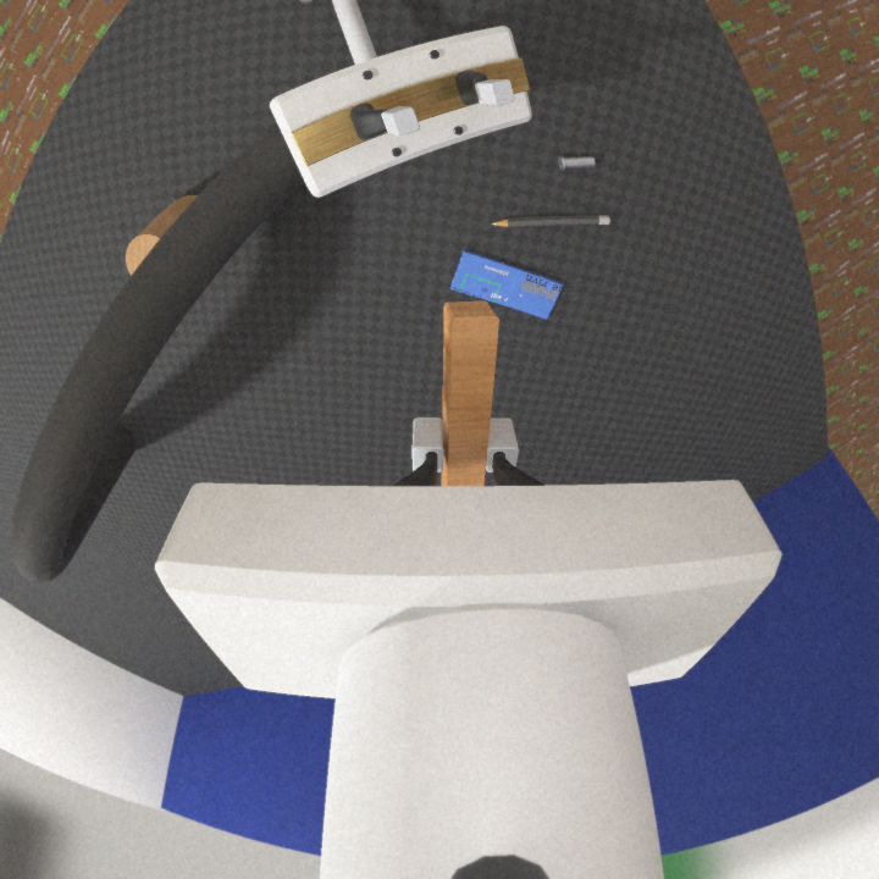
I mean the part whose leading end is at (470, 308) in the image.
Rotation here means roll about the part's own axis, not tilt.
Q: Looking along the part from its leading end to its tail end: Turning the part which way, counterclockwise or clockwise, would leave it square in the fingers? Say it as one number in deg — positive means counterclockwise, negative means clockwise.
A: -8
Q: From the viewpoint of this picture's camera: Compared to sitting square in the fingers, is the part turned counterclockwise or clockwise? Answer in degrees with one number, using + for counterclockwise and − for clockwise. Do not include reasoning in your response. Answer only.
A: +8
